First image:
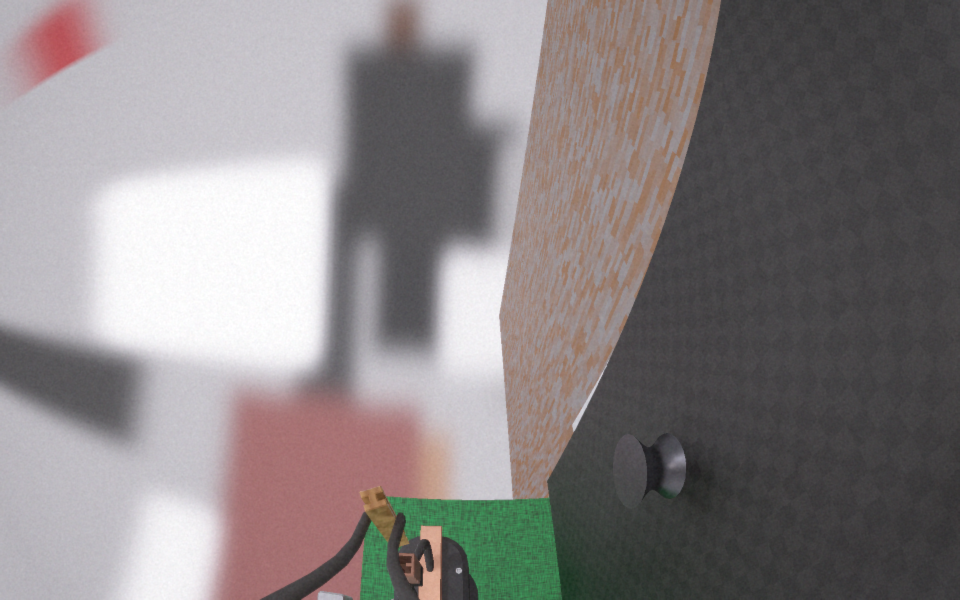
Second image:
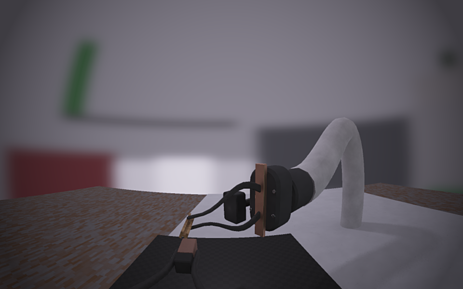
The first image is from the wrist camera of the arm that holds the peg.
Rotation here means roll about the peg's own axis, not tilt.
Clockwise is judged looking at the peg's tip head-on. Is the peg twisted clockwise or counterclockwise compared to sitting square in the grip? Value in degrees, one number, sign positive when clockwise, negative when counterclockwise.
23
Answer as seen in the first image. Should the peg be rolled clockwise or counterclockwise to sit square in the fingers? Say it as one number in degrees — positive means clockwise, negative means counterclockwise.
23
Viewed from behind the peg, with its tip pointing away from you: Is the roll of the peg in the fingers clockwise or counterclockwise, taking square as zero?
counterclockwise
